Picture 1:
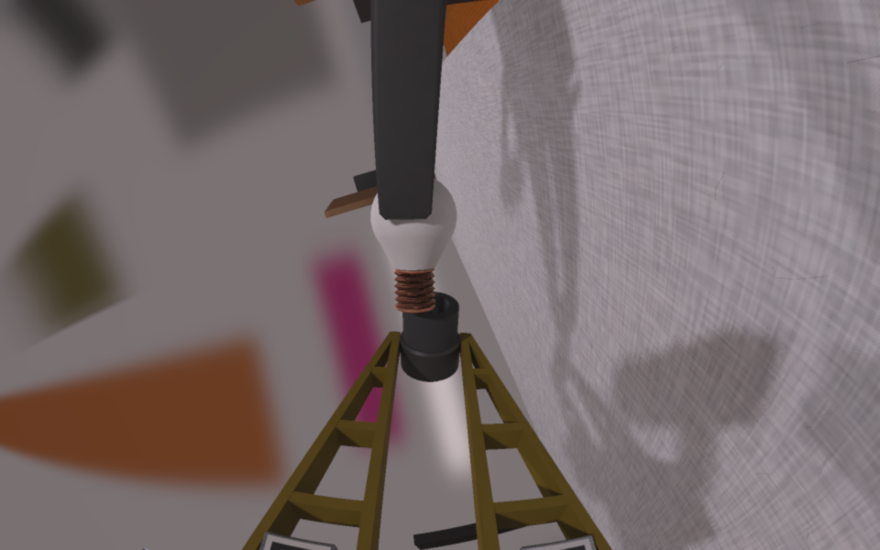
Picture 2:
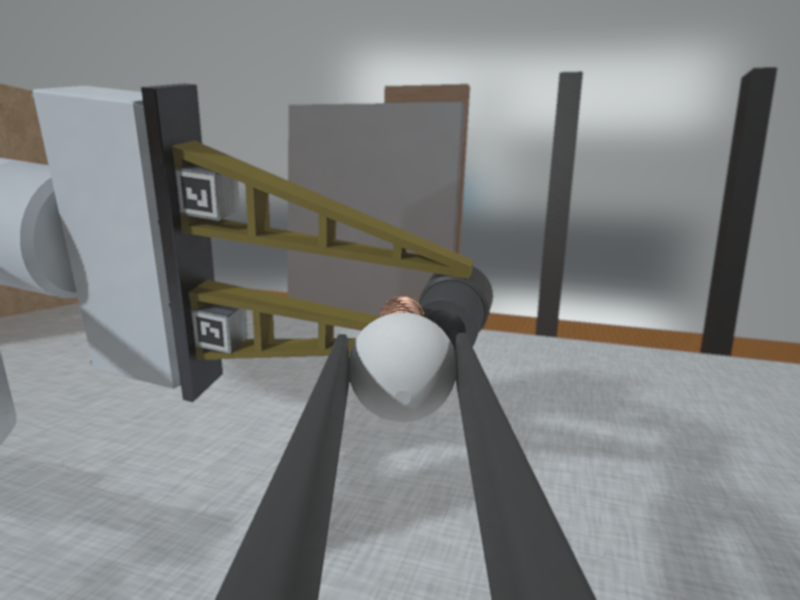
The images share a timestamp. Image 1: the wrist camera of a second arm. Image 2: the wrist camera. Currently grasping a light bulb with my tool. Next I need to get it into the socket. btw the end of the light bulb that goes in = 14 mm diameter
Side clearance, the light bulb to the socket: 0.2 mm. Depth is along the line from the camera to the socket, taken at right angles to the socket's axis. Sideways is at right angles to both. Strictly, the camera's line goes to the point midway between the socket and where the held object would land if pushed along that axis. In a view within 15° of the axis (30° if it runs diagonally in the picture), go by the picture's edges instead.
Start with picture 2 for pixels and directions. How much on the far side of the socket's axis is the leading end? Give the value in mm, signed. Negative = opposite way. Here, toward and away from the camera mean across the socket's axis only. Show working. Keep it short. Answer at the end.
Picture 2: leading end at [401, 315], socket at [443, 329]
Picture 1: leading end at [415, 308], socket at [430, 304]
Let g be the gap along the axis, d the offset away from picture 2's camera, and s the offset to the right in picture 2
s ≈ -14.0 mm
In picture 2 it looks 1.2 mm out along the axis: 0.5 g + 0.86 d + 0.07 s = 1.2
In picture 1 it looks -1.5 mm out along the axis: 0.87 g - 0.16 d + 0.47 s = -1.5
Solving: g = 5.7 mm, d = -0.8 mm
Answer: -0.8
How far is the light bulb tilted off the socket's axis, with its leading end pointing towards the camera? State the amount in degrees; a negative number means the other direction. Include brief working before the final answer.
Leading end at [401, 315]
30 mm back along its center line: [402, 364]
If it were straight, that would be at [371, 363]
The difference has a component of 11.0 px closer to the camera
At about 3.07 px/mm, that's 11.0 / 3.07 = 3.6 mm
Its rear end leans asin(3.6 / 30) = 7° that way, so its leading end points farther from the camera
Answer: -7
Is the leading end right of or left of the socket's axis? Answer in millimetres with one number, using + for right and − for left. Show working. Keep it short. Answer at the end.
Leading end at [401, 315], socket at [443, 329]
Gap along the axis ≈ 5.7 mm
Pushed straight in, it lands at [406, 307]
Its miss has a component of 43.2 px left
Scale that way ≈ 3.09 px/mm
Offset = 43.2 / 3.09 = 14.0 mm
Answer: -14.0
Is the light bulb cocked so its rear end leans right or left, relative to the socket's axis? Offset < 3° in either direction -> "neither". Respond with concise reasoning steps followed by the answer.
Leading end at [401, 315]
30 mm back along its center line: [402, 364]
If it were straight, that would be at [371, 363]
The difference has a component of 27.9 px right
At about 3.77 px/mm, that's 27.9 / 3.77 = 7.4 mm
Its rear end leans asin(7.4 / 30) = 14° that way, so its leading end points left
Answer: Right
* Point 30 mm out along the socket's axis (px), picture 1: [432, 228]
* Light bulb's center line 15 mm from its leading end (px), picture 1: [414, 264]
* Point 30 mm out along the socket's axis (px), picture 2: [421, 379]
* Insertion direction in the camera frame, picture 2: [0.28, -0.41, 0.87]
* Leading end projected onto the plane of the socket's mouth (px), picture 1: [415, 321]
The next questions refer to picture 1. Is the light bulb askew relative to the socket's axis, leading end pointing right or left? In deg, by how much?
1° right
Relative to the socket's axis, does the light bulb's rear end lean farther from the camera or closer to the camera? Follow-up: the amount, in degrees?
16° farther
